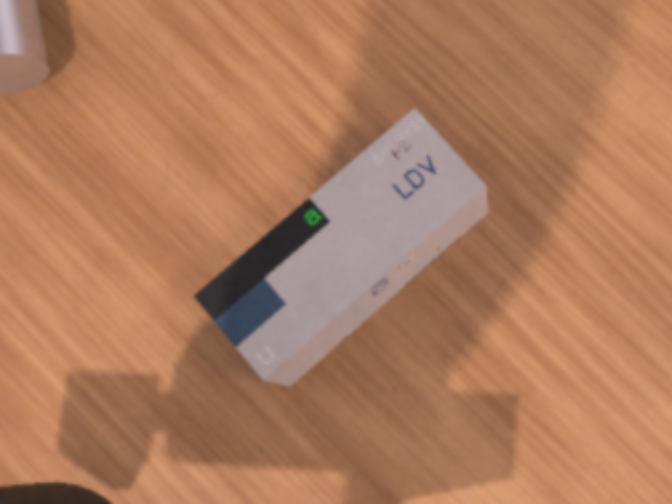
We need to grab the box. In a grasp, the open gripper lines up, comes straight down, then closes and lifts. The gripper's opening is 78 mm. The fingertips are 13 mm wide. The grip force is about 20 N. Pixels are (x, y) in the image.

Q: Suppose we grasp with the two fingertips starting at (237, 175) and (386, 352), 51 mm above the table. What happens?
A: The fingers miss it, and close on air.
